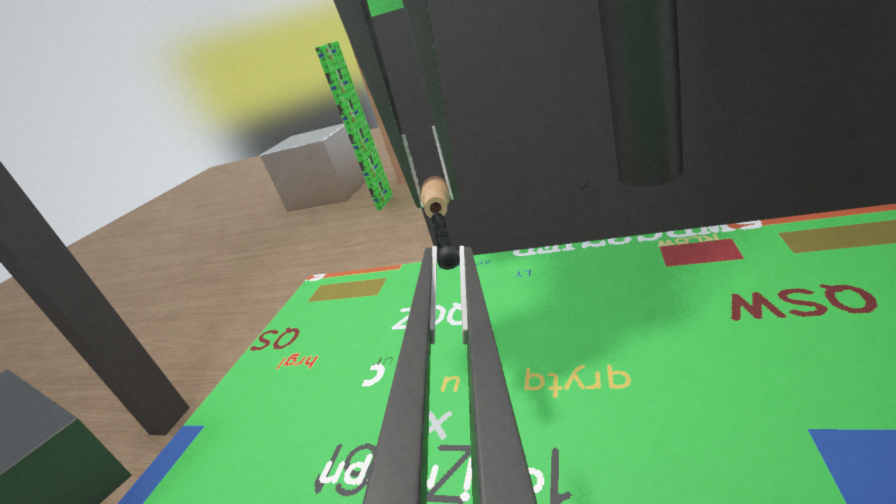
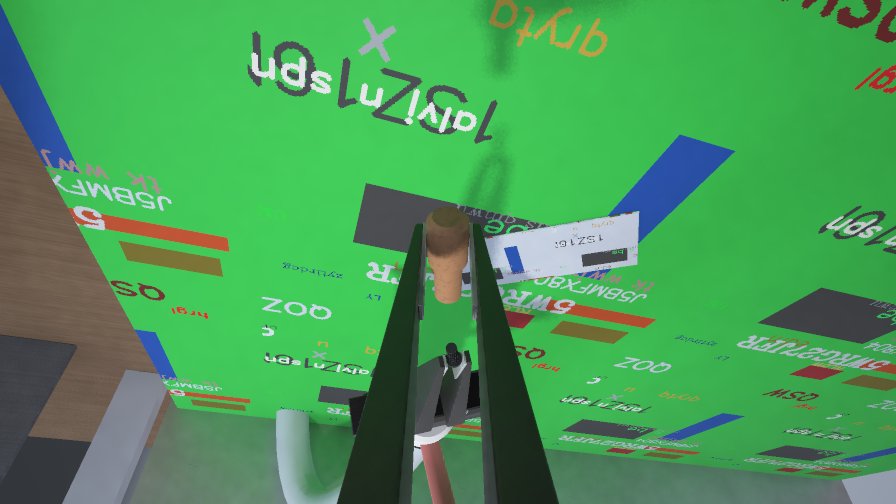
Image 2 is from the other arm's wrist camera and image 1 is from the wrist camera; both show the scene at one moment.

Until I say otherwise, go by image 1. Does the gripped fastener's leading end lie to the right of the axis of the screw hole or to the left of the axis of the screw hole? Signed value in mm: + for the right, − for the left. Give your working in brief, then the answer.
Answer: Tip at [437, 217], screw hole at [435, 208]
Gap along the axis ≈ 25.1 mm
Pushed straight in, it lands at [436, 197]
Its miss has a component of 0.4 px to the right
Scale that way ≈ 2.8 px/mm
Offset = 0.4 / 2.8 = 0.1 mm
Final answer: +0.1
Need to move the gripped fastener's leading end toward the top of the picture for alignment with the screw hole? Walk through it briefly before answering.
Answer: Tip at [437, 217], screw hole at [435, 208]
Gap along the axis ≈ 25.1 mm
Pushed straight in, it lands at [436, 197]
Its miss has a component of 10.6 px toward the top of the picture
Scale that way ≈ 2.72 px/mm
Offset = 10.6 / 2.72 = 3.9 mm
Final answer: No
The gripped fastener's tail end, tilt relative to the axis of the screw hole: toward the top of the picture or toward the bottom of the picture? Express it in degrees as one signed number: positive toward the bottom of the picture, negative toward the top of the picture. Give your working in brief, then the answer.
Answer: Tip at [437, 217]
20 mm back along its center line: [448, 259]
If it were straight, that would be at [438, 239]
The difference has a component of 22.0 px toward the bottom of the picture
At about 3.51 px/mm, that's 22.0 / 3.51 = 6.3 mm
Its tail end leans asin(6.3 / 20) = 18° that way, so its tip points toward the top of the picture
Final answer: +18
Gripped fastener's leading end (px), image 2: [451, 348]
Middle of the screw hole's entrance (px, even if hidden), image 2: [448, 292]
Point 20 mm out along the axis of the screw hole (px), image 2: [448, 330]
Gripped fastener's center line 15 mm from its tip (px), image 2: [453, 356]
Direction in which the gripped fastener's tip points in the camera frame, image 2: [-0.06, -0.41, -0.91]
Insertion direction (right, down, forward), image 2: [0.00, -0.69, -0.72]
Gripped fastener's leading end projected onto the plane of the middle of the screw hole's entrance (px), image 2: [451, 302]
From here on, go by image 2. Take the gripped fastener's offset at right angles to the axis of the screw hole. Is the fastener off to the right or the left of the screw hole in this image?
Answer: The right
